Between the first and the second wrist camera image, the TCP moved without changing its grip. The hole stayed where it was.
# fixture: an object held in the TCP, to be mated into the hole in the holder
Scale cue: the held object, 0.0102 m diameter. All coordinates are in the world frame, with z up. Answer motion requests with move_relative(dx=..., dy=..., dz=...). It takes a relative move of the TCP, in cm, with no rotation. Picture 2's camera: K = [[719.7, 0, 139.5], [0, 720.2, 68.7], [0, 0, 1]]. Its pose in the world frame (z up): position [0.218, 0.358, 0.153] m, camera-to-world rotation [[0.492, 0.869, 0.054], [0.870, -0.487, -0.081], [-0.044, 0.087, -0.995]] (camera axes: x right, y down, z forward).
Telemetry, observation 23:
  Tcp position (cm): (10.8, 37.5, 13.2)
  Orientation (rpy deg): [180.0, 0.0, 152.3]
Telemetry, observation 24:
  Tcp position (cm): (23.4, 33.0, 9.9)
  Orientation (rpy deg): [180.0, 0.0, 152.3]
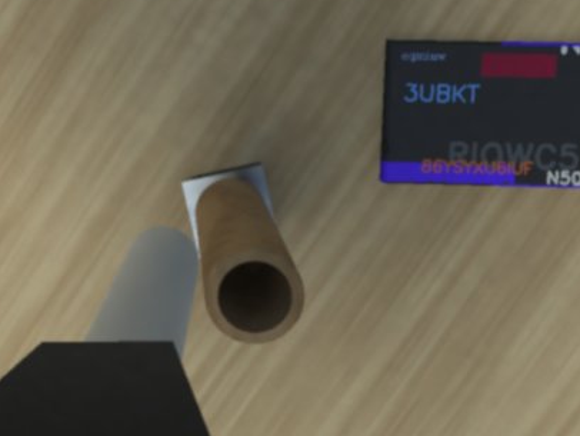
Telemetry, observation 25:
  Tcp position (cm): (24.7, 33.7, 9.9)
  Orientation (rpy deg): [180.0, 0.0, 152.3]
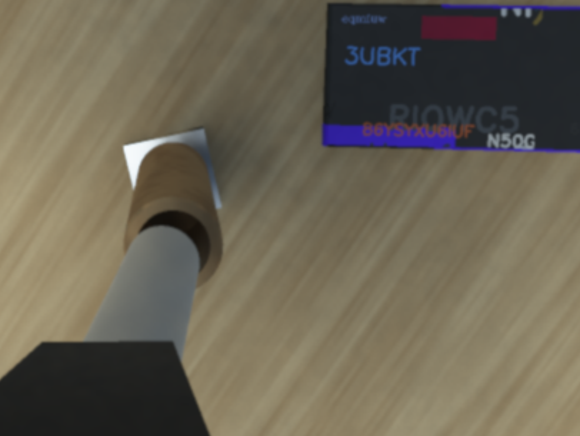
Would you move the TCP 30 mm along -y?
move_relative(dx=0.0, dy=-3.0, dz=0.0)

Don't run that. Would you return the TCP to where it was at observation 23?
move_relative(dx=-13.9, dy=3.8, dz=3.3)

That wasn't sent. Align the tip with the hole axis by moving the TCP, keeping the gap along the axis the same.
move_relative(dx=0.1, dy=0.1, dz=0.0)
